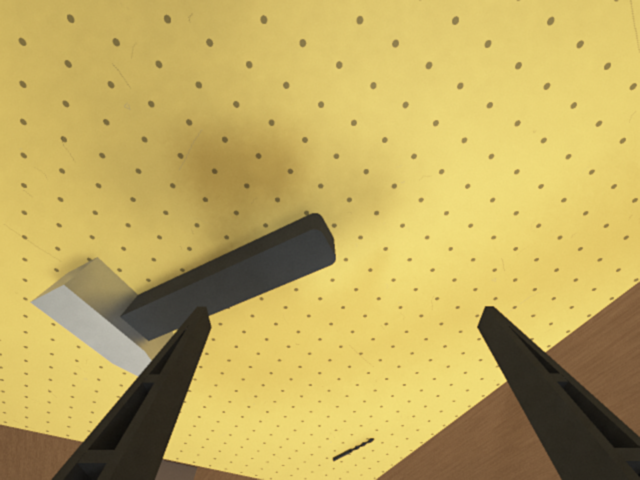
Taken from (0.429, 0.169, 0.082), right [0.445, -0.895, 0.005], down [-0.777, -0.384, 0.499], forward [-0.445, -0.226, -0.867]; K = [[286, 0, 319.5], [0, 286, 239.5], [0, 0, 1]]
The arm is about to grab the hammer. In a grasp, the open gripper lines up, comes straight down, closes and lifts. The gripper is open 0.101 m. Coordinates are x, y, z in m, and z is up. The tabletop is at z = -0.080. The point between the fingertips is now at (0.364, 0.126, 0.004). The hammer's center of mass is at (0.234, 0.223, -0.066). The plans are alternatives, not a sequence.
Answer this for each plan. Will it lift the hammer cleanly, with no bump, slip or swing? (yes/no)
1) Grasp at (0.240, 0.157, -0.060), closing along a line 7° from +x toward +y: no
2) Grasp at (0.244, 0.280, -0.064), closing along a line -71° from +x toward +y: no
